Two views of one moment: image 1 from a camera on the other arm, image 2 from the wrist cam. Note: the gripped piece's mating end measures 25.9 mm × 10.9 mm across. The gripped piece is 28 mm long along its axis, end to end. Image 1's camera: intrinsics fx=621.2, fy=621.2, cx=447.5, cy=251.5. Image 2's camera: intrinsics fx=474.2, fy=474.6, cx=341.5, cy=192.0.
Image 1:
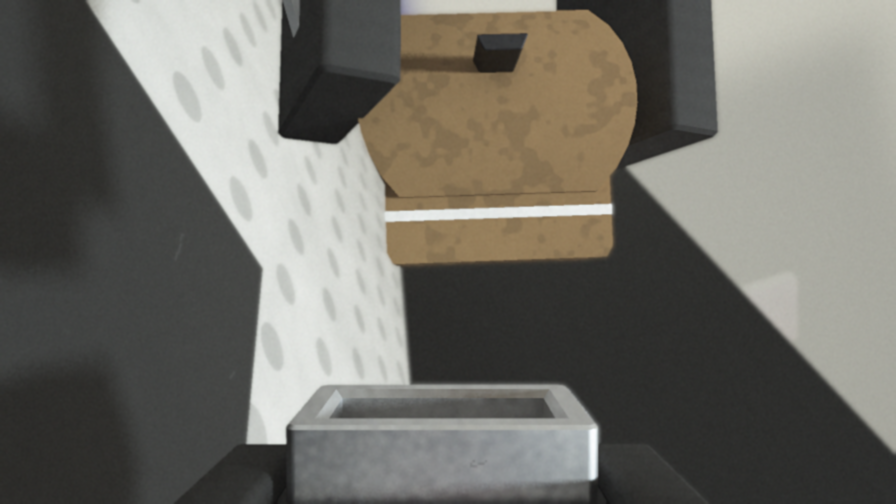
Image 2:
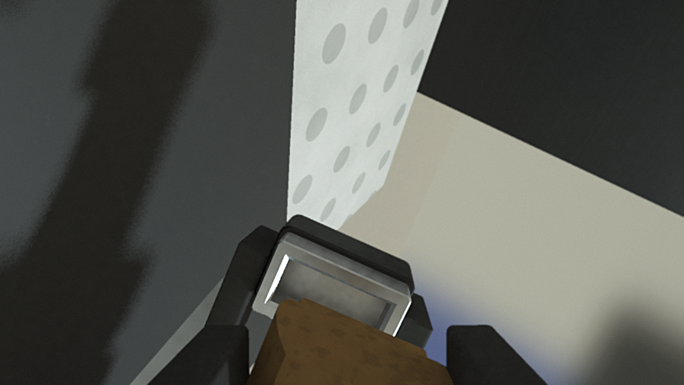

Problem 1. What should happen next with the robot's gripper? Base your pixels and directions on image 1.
Swing the gripped piece's tail end 2.2° right and 4.2° toward the camera, pivoting on its leading end. Shift the gripped piece 6.5 mm left and 1.2 mm toward the camera. Then guide it straight in.
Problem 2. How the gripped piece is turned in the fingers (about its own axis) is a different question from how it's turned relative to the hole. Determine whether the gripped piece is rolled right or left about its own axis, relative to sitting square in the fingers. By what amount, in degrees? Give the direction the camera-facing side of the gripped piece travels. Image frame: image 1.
left, 23.0°
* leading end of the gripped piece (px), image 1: (495, 261)
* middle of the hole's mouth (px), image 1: (442, 402)
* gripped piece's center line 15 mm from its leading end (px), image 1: (491, 140)
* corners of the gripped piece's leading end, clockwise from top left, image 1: (392, 264), (607, 256), (585, 259), (397, 266)
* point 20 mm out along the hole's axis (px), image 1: (442, 237)
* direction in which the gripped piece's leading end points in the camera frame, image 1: [0.04, 1.00, -0.05]
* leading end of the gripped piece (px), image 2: (353, 346)
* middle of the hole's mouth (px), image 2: (329, 304)
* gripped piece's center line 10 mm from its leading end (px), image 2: (350, 368)
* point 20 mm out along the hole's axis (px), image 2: (319, 344)
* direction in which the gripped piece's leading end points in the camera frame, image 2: [0.08, -0.07, 0.99]
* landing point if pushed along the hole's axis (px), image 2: (357, 312)
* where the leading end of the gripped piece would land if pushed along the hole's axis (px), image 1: (495, 400)
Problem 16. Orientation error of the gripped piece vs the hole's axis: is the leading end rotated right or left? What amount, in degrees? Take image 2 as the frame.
right, 1.0°
